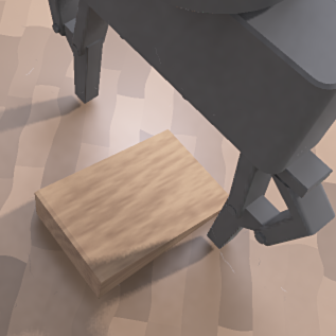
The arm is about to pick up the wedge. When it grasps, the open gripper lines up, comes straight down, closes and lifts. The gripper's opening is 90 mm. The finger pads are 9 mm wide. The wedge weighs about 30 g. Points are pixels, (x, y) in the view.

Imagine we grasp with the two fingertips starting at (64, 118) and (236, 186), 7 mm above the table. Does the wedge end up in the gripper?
No
